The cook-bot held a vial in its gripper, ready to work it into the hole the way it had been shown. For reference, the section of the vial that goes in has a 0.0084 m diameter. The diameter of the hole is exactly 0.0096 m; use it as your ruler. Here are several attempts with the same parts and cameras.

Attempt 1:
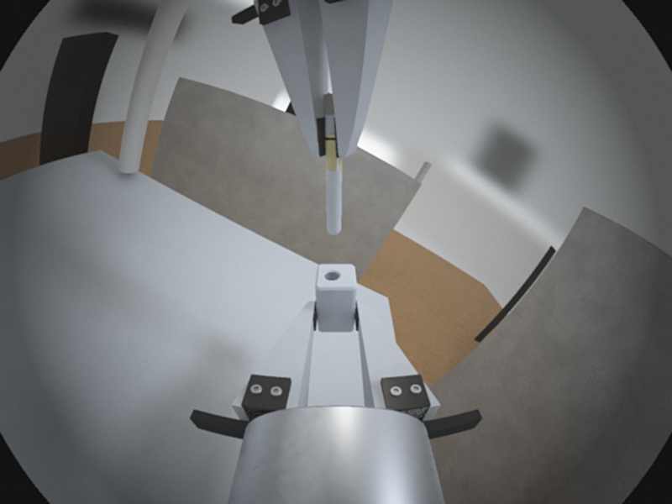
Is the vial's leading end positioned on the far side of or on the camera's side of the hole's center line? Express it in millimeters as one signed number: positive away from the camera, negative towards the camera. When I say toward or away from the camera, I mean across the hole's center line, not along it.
5
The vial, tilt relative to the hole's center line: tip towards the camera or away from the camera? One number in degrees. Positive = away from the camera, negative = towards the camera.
1

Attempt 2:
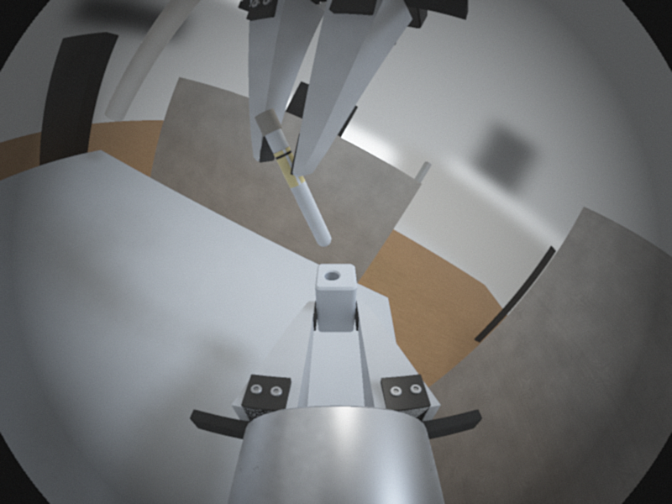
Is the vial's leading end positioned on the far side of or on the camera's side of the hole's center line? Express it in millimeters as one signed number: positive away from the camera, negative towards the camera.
-3
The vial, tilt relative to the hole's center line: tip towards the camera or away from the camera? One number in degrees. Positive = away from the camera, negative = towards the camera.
2

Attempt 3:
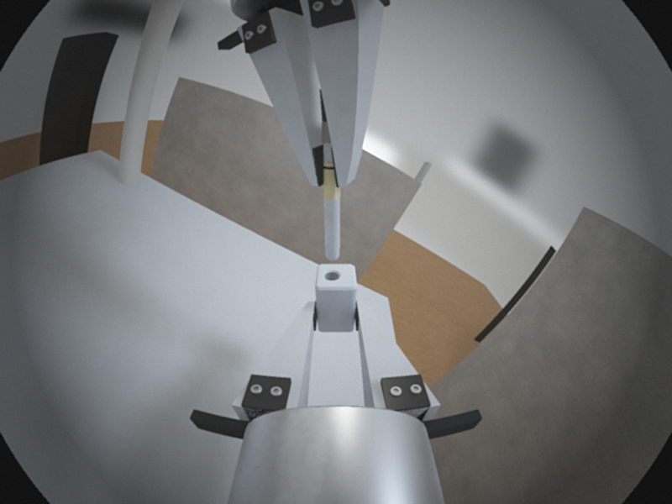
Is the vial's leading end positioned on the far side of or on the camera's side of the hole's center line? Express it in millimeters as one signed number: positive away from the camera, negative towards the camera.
0
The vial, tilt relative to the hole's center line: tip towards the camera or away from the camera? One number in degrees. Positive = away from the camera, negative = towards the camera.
0
